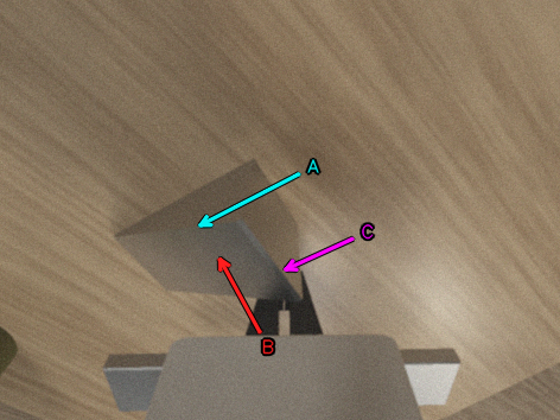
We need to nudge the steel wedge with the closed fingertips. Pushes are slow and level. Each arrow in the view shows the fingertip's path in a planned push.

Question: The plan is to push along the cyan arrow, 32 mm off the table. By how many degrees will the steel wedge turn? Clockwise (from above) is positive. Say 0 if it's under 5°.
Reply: -34
